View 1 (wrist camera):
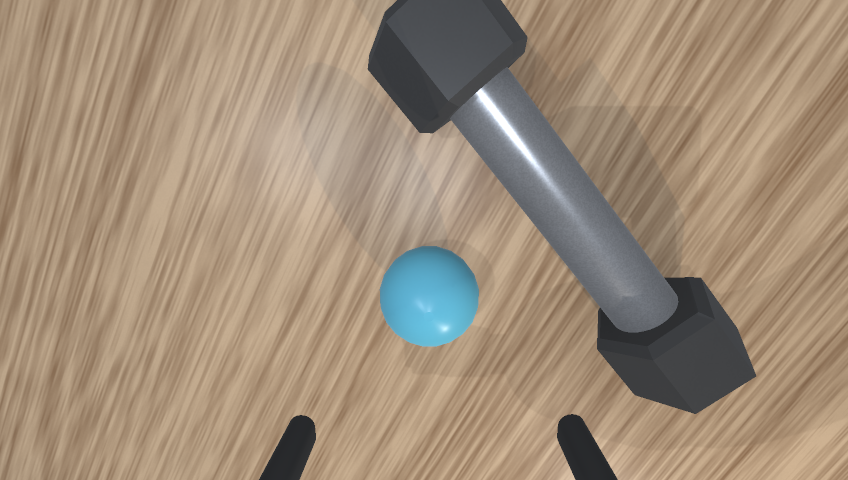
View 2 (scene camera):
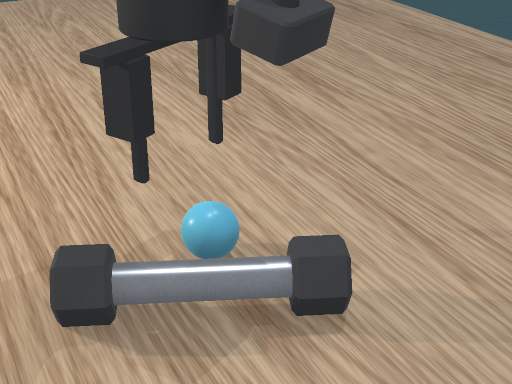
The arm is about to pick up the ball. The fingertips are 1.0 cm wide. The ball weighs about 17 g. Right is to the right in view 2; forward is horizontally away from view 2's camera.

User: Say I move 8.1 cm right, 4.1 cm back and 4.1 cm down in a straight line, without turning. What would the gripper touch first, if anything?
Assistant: The dumbbell
